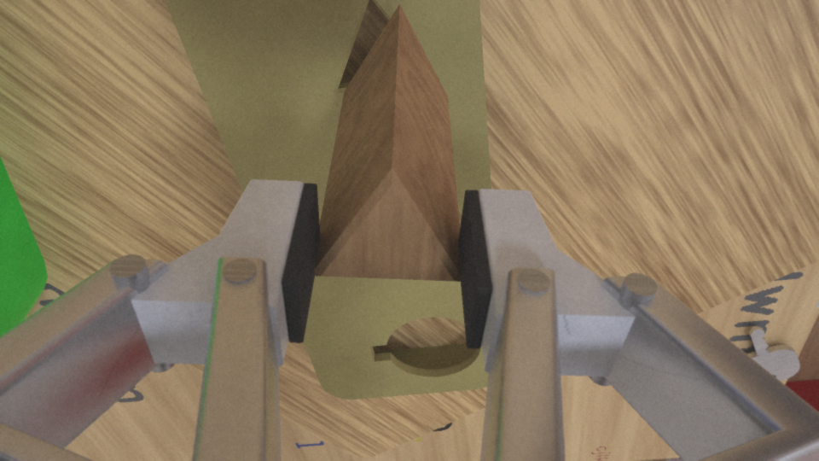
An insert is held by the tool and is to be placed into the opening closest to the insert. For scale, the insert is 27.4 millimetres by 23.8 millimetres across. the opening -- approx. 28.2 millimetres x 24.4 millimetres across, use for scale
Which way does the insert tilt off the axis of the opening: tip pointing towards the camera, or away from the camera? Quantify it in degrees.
0°
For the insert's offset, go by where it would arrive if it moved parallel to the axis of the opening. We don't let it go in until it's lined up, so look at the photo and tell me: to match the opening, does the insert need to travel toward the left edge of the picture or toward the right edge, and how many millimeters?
Toward the left edge, 4.6 mm
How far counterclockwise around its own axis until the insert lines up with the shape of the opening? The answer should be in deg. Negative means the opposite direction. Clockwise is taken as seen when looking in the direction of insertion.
11
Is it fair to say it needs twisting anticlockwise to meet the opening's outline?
Yes
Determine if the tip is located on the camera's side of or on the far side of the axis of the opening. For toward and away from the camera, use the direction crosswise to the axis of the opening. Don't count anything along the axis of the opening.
camera's side
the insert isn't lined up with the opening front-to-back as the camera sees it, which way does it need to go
back, away from the camera
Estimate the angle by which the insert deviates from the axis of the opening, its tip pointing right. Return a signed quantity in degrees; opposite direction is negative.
0
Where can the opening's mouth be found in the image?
(380, 57)
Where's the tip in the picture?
(397, 63)
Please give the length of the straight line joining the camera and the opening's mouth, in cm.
17.2 cm
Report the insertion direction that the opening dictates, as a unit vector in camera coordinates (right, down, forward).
[0.00, -0.65, 0.76]
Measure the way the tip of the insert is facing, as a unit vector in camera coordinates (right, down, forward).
[0.00, -0.66, 0.76]
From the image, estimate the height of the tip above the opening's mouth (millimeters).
13.8 mm
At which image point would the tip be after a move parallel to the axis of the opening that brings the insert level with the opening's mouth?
(398, 42)
